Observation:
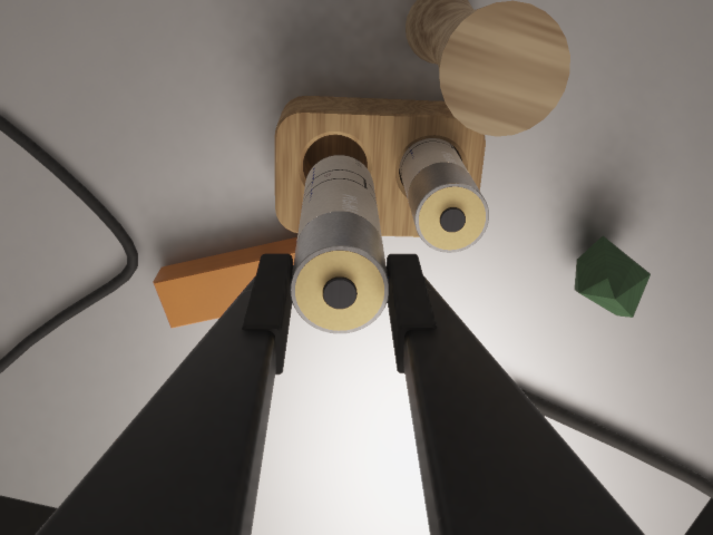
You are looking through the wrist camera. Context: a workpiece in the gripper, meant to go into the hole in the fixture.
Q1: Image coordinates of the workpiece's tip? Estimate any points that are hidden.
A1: [339, 188]
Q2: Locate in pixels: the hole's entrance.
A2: [335, 167]
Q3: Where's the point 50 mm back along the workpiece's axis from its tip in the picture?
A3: [339, 253]
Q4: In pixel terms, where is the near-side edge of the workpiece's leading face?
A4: [339, 154]
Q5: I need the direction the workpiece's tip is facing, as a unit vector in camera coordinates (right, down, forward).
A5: [-0.03, -0.42, 0.91]
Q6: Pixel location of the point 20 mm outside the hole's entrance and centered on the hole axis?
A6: [335, 185]
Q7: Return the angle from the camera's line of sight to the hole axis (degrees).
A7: 16 degrees
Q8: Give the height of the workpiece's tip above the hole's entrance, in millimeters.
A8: 26.2 mm
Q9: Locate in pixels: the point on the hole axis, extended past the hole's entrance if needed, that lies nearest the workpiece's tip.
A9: [334, 192]
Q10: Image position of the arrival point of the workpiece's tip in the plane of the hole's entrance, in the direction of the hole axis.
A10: [339, 164]
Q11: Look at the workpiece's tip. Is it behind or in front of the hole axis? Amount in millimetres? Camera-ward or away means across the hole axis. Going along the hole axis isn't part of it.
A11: in front, 1.1 mm
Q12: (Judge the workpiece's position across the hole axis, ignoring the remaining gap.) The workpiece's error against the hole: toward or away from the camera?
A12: Toward
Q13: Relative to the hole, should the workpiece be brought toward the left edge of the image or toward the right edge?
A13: It should be brought toward the left edge.
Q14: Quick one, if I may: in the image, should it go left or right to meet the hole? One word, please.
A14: left
